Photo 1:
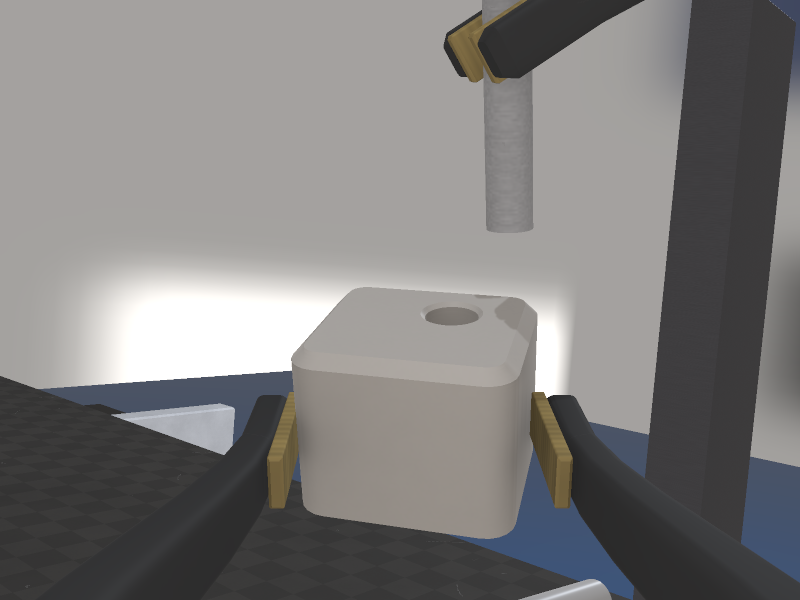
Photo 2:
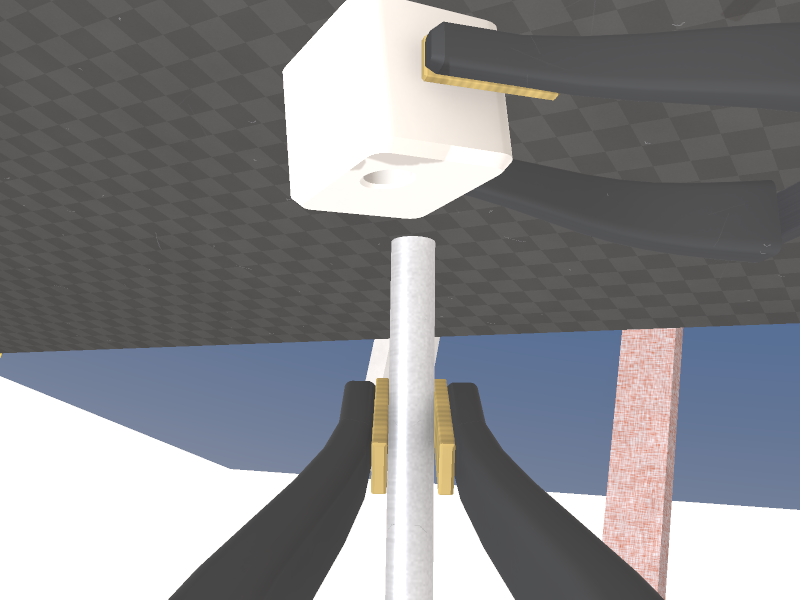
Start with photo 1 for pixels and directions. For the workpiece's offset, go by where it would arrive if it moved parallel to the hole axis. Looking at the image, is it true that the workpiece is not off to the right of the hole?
No

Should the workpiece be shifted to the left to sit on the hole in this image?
Yes

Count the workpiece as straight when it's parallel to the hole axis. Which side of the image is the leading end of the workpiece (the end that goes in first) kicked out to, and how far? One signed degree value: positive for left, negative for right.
-2°

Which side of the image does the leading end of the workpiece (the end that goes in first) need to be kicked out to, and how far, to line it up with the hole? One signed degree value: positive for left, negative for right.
2°

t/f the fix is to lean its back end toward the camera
true
